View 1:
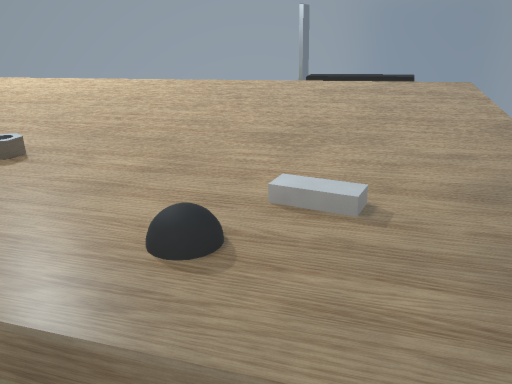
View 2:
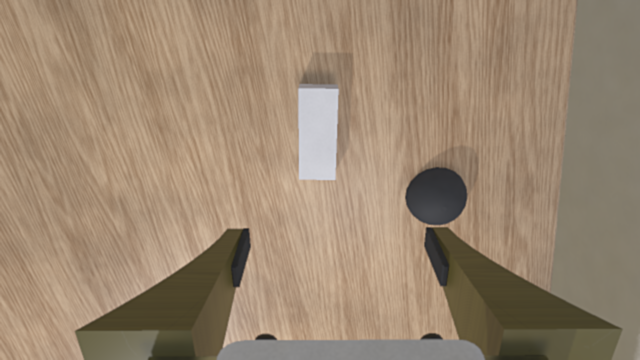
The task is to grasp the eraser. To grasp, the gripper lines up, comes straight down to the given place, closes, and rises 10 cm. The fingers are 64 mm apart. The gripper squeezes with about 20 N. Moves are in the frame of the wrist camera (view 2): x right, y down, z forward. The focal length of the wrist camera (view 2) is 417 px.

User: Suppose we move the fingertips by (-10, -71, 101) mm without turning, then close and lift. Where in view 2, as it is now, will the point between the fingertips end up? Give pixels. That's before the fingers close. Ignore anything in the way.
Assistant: (314, 98)

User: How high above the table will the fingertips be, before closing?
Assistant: 5 mm

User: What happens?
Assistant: It's held firmly, and lifts cleanly.

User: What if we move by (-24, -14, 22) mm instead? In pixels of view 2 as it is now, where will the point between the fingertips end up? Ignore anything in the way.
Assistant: (277, 195)

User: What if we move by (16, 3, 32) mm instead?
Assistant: (371, 234)

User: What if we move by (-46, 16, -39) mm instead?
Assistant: (176, 314)

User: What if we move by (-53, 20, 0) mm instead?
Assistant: (194, 291)

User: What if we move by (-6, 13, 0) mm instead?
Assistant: (320, 272)

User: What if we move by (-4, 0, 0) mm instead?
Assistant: (326, 237)

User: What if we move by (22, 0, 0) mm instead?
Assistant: (398, 236)

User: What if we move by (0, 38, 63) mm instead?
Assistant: (332, 292)
